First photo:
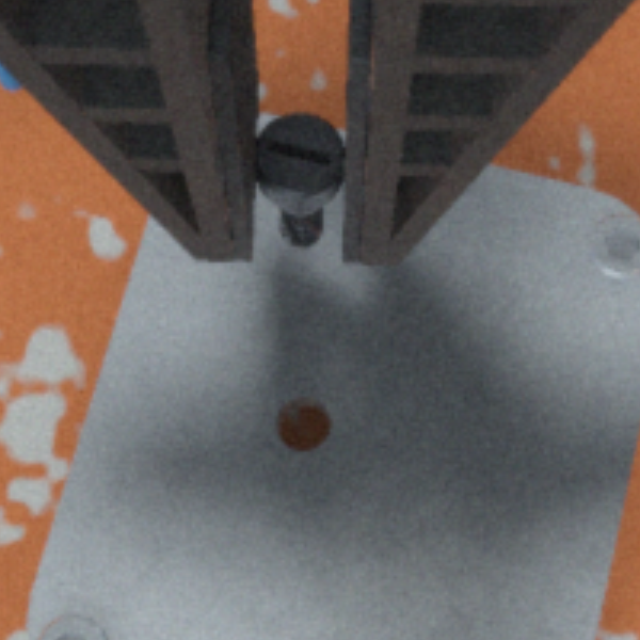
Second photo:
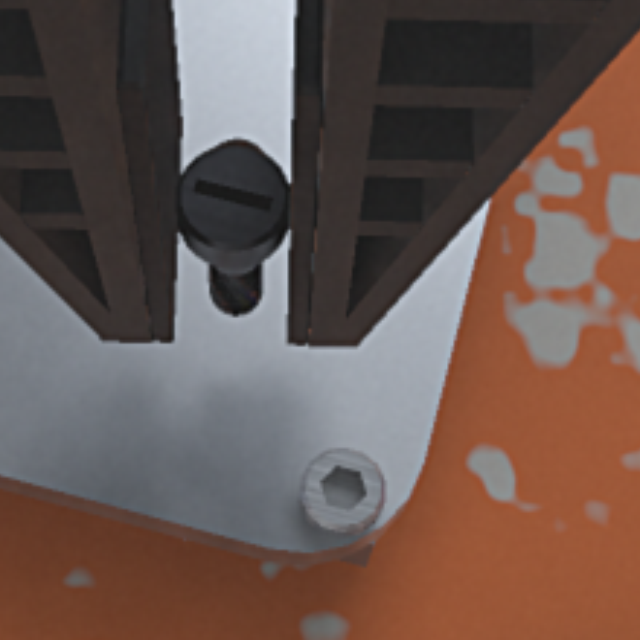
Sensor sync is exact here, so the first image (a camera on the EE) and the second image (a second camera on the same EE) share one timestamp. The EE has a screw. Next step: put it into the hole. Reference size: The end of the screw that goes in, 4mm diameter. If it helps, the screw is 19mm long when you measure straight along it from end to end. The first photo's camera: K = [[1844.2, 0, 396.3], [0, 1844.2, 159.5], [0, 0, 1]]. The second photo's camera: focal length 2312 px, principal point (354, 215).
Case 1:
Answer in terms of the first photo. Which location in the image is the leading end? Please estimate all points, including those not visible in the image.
(301, 229)

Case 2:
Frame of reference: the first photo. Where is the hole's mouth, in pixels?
(303, 424)

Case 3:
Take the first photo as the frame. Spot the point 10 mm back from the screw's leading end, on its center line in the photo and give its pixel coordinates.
(300, 191)

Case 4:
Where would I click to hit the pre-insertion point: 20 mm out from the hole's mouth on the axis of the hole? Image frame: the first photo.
(288, 379)

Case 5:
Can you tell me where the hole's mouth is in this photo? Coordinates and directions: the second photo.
(238, 167)

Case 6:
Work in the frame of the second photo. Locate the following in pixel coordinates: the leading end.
(236, 291)

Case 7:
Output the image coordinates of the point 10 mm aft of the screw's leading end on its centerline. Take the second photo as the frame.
(234, 244)

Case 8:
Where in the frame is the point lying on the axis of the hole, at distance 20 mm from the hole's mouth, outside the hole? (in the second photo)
(250, 55)

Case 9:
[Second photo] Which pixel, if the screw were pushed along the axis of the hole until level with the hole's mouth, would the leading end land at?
(229, 349)

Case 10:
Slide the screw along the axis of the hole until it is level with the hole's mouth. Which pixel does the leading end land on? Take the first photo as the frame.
(310, 266)

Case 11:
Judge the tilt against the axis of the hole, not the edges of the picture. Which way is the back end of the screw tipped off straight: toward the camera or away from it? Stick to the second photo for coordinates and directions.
The back end is tipped toward the camera.

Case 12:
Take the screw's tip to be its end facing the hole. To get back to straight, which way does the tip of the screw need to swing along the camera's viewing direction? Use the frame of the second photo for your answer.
Toward the camera

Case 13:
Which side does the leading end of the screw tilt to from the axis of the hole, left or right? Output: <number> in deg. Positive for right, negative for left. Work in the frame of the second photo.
3

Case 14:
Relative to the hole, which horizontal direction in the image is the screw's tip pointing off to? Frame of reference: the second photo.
Right

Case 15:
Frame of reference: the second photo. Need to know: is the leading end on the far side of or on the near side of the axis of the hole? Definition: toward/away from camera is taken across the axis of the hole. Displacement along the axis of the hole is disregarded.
near side

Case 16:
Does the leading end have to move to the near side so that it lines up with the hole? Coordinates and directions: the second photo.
no

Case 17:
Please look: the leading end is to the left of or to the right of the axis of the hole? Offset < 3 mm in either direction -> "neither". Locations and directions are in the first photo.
neither
